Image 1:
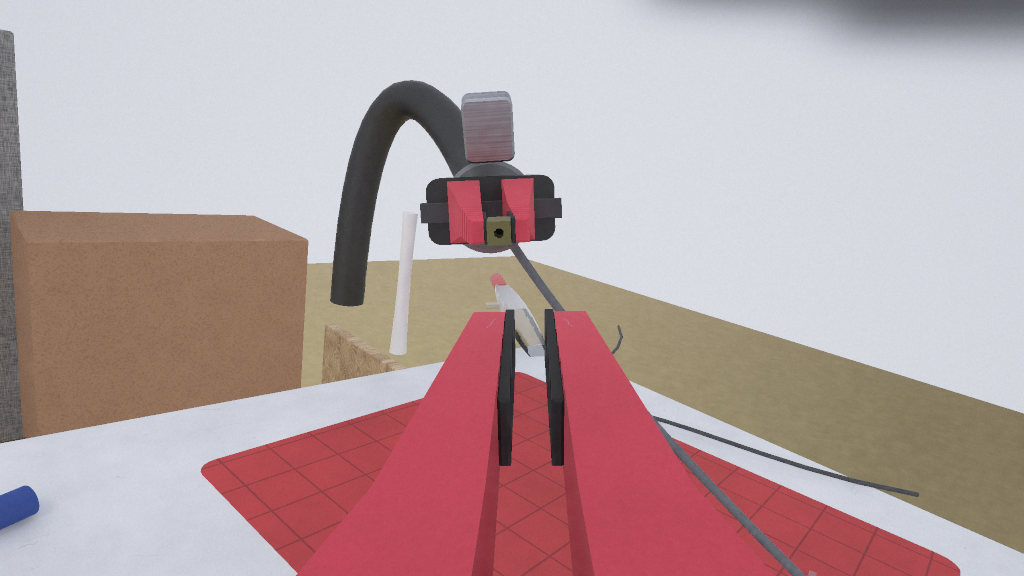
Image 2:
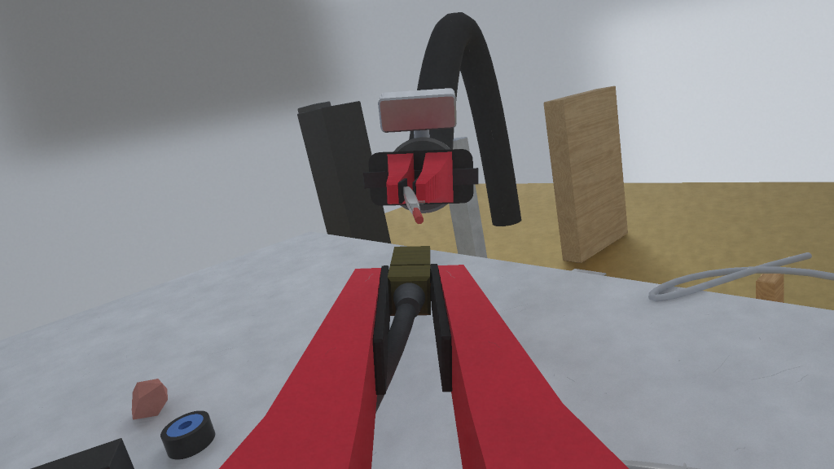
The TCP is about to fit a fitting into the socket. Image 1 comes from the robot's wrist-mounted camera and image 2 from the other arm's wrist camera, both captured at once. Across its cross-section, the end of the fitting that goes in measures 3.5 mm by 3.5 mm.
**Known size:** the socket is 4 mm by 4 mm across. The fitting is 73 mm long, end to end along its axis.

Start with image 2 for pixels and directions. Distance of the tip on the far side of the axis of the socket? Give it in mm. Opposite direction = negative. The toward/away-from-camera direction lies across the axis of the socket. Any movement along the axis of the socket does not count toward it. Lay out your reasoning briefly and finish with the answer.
Tip at [419, 220], socket at [412, 263]
Gap along the axis ≈ 70.0 mm
Pushed straight in, it lands at [414, 283]
Its miss has a component of 19.8 px to the far side
Scale that way ≈ 3.22 px/mm
Offset = 19.8 / 3.22 = 6.1 mm
Answer: 6.1
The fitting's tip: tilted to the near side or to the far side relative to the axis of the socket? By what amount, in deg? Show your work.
Tip at [419, 220]
50 mm back along its center line: [409, 196]
If it were straight, that would be at [421, 195]
The difference has a component of 2.2 px to the far side
At about 1.85 px/mm, that's 2.2 / 1.85 = 1.2 mm
Its back end leans asin(1.2 / 50) = 1° that way, so its tip points to the near side
Answer: near side, 1°
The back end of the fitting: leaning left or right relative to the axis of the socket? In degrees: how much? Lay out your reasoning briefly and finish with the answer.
Tip at [419, 220]
50 mm back along its center line: [409, 196]
If it were straight, that would be at [421, 195]
The difference has a component of 11.7 px left
At about 1.89 px/mm, that's 11.7 / 1.89 = 6.2 mm
Its back end leans asin(6.2 / 50) = 7° that way, so its tip points right
Answer: left, 7°
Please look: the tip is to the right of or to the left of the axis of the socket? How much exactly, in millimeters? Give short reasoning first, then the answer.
Tip at [419, 220], socket at [412, 263]
Gap along the axis ≈ 70.0 mm
Pushed straight in, it lands at [414, 283]
Its miss has a component of 3.3 px right
Scale that way ≈ 3.45 px/mm
Offset = 3.3 / 3.45 = 1.0 mm
Answer: right, 1.0 mm
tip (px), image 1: [496, 278]
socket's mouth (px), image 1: [498, 233]
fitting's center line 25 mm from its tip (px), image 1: [506, 296]
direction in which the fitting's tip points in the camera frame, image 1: [-0.13, -0.21, 0.97]
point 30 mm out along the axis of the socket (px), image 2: [415, 233]
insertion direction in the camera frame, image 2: [-0.03, 0.29, -0.96]
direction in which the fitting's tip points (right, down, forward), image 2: [0.10, 0.28, -0.96]
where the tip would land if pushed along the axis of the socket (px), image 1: [499, 247]
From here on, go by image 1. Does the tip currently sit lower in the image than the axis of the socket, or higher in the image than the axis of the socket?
lower
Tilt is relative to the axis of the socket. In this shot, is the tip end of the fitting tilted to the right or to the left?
It's tilted to the left.
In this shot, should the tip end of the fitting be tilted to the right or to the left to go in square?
It should be tilted to the right.
